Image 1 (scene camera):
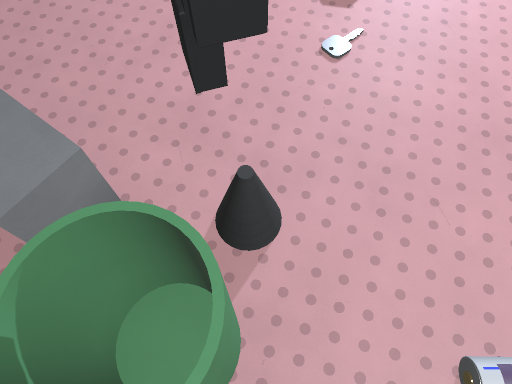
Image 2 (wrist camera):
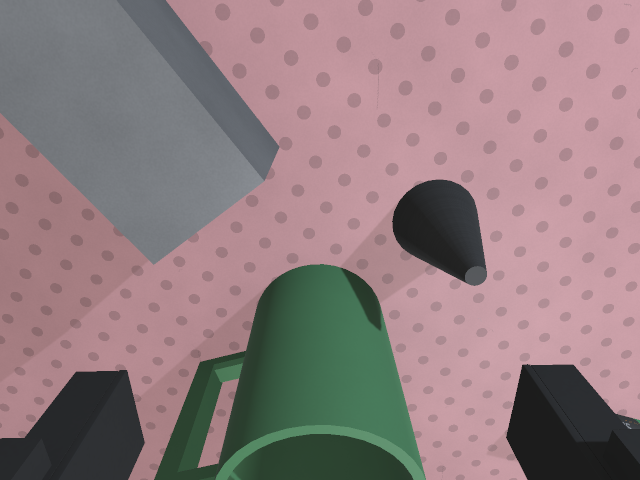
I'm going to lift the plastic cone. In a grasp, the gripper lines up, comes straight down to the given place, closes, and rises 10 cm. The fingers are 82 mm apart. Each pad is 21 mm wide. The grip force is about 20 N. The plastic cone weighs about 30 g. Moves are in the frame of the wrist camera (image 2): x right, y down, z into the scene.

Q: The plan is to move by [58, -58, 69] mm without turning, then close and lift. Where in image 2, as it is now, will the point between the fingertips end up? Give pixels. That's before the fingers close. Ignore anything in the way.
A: [473, 181]

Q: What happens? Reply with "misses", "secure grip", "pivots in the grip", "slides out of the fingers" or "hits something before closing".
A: misses
